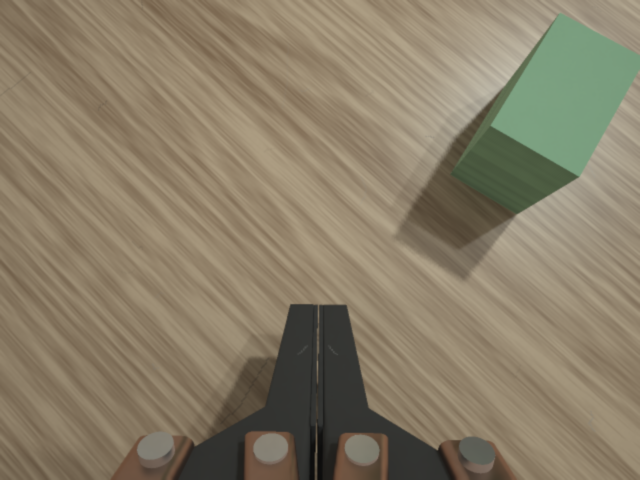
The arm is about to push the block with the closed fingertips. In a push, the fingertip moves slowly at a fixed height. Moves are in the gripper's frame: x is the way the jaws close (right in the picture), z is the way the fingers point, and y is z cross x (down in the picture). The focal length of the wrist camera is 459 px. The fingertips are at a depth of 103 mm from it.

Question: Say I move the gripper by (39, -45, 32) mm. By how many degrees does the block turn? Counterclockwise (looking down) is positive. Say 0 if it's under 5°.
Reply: -35
